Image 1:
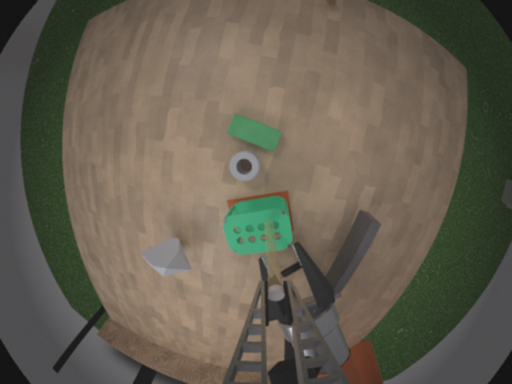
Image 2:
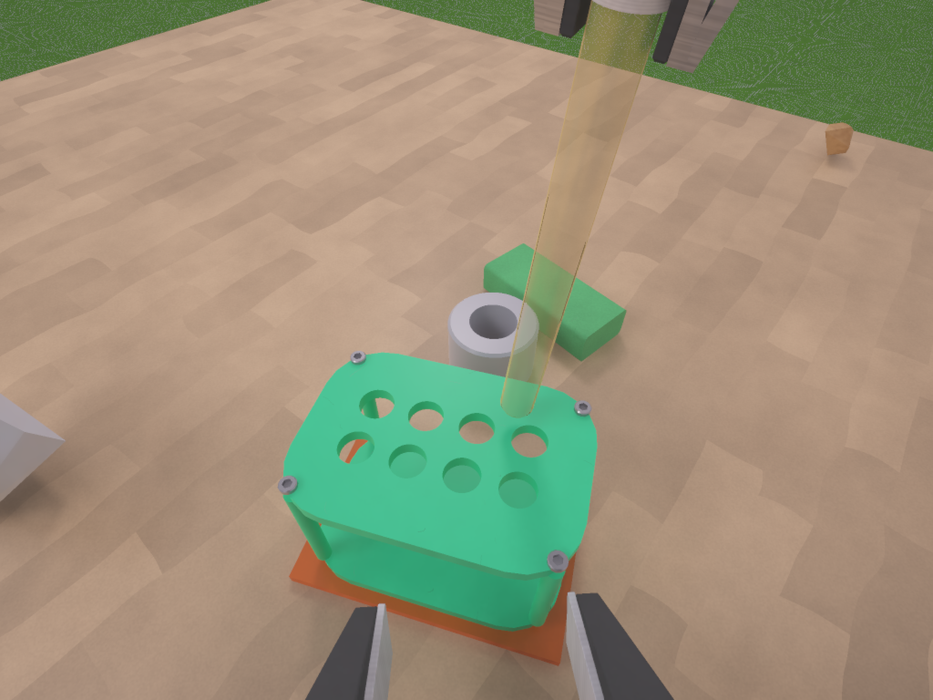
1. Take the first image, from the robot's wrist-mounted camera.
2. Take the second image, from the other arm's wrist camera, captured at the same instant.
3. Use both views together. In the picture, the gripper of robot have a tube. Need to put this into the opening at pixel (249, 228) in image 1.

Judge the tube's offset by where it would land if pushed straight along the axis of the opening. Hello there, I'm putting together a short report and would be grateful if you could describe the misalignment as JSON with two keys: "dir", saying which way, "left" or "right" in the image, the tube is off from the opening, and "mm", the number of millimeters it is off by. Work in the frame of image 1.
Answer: {"dir": "right", "mm": 21}
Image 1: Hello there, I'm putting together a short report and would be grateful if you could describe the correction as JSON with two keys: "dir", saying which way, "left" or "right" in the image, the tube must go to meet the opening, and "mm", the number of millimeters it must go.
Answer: {"dir": "left", "mm": 21}
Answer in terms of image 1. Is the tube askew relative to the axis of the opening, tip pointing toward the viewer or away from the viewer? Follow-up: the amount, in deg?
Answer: 0°
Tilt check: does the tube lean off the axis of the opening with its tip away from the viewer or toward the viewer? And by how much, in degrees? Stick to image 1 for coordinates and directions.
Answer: 0°
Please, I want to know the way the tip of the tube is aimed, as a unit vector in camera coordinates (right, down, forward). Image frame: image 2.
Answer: [-0.06, 0.61, 0.79]
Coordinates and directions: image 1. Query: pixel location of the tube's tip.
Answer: (269, 223)
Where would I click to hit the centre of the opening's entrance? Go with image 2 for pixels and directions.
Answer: (425, 415)
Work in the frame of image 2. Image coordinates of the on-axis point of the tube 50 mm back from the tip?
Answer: (553, 271)
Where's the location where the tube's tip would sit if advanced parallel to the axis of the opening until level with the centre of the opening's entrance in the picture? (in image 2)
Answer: (514, 418)
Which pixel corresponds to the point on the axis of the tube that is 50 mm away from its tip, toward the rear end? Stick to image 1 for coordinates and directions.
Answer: (271, 249)
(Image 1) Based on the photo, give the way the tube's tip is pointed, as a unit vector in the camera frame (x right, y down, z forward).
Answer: [0.00, -0.32, 0.95]
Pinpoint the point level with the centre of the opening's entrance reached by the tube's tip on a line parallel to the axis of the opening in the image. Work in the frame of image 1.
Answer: (269, 221)
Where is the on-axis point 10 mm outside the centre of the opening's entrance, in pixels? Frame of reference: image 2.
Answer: (423, 394)
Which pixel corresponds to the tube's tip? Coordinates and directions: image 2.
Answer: (516, 404)
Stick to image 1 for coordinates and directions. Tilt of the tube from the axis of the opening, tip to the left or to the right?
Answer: left
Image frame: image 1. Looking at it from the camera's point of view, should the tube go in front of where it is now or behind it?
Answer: behind
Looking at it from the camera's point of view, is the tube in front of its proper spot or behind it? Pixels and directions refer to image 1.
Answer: front
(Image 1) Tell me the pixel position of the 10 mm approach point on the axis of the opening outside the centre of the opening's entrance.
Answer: (248, 232)
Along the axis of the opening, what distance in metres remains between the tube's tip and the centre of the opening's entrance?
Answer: 0.007 m
